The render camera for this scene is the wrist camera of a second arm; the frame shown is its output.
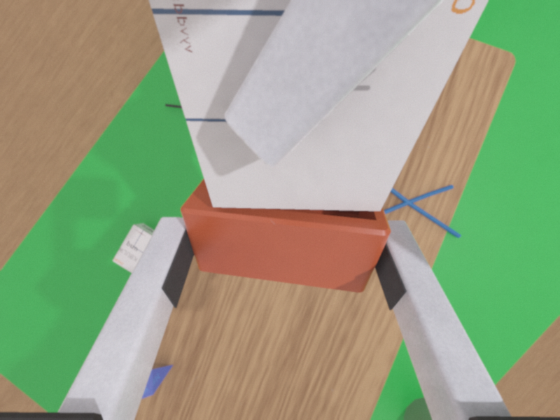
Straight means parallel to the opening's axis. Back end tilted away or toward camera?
toward
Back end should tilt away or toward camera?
away
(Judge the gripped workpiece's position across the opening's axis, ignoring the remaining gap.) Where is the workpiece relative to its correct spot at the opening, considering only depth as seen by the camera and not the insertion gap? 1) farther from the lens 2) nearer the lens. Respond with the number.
2
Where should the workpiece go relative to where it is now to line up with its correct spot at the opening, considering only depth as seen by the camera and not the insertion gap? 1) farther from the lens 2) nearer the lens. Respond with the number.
1
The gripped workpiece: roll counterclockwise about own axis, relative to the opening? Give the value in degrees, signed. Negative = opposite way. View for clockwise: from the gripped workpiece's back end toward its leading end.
7
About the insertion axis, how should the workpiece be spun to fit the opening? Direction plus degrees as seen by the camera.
CW 7°
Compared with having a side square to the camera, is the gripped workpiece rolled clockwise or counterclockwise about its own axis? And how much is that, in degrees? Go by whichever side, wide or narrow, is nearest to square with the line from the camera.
counterclockwise, 5°
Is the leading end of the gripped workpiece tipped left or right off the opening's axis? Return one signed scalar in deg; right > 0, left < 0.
0
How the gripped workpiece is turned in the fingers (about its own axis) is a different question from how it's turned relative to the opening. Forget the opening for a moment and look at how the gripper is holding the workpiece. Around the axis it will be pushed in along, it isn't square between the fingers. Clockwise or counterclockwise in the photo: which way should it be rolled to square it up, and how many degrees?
clockwise, 24 degrees
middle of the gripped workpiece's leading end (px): (295, 188)
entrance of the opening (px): (295, 194)
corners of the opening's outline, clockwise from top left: (231, 174), (366, 187), (376, 220), (213, 202)
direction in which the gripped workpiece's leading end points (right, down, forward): [-0.01, 0.65, 0.76]
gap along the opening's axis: 4.6 mm
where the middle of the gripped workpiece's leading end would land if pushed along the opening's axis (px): (294, 198)
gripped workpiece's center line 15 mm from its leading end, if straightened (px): (298, 151)
